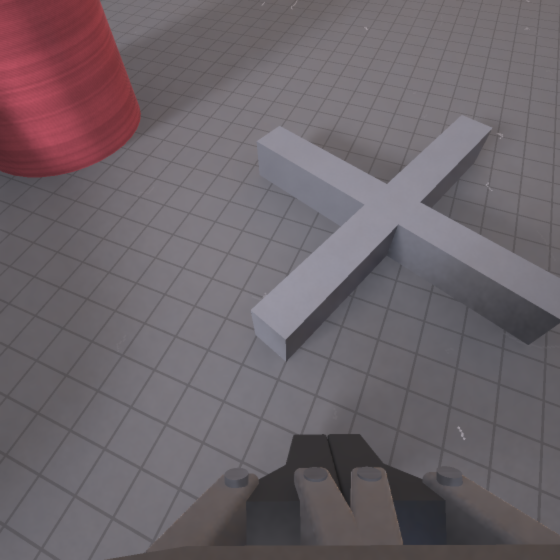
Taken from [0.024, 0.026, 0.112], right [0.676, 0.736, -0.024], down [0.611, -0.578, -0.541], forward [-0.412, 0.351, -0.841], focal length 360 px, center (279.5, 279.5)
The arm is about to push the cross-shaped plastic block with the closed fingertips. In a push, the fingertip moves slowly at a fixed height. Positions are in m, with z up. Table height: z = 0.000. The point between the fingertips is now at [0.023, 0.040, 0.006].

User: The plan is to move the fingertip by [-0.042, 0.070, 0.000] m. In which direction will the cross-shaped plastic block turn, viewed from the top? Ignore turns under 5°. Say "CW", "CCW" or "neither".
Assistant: CW

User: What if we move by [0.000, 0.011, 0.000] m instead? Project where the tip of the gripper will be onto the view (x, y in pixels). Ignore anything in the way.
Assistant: [356, 432]
